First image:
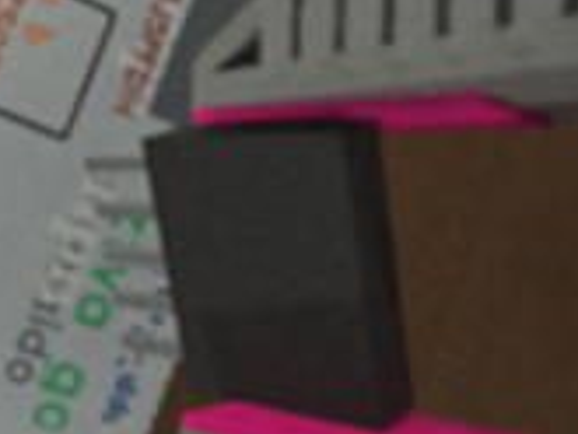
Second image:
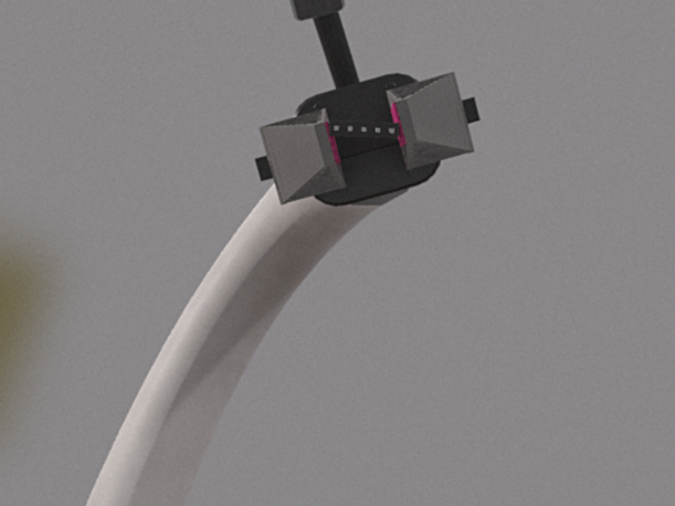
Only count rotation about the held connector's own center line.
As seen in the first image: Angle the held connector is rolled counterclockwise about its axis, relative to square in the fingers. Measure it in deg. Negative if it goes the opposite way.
18
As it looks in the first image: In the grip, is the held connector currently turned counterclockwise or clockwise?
counterclockwise
